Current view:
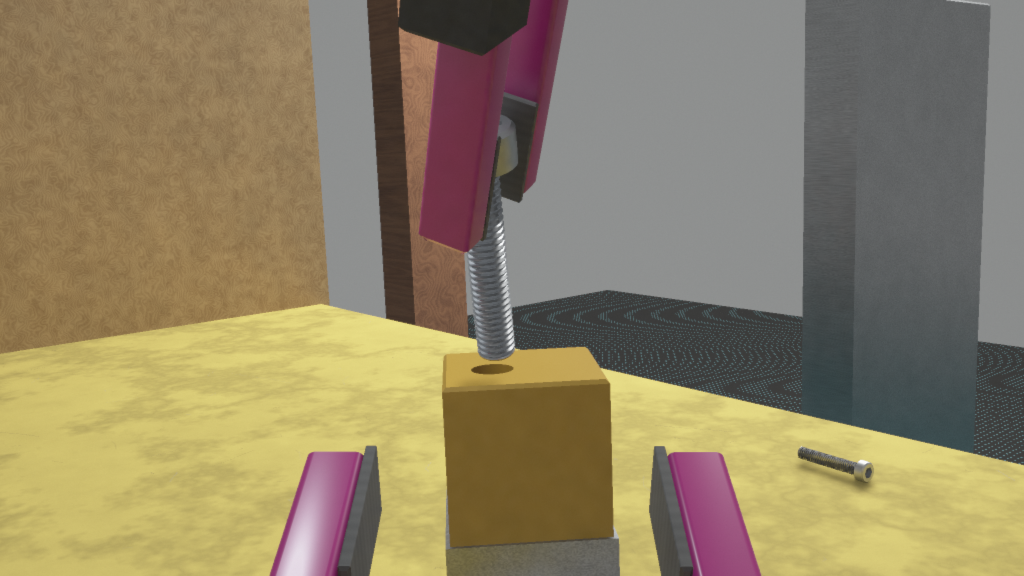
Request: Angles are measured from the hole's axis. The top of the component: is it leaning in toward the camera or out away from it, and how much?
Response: In toward the camera, 22 degrees
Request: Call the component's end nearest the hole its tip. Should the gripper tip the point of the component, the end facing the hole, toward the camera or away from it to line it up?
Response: Toward the camera
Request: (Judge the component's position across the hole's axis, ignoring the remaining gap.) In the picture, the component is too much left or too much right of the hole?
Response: Too much right
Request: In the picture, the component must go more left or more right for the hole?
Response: More left
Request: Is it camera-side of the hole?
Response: Yes.
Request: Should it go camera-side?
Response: No.
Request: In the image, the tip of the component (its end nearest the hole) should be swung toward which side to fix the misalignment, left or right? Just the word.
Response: left
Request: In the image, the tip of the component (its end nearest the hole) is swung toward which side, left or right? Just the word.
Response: right
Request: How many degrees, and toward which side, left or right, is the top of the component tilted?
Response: 3 degrees, left
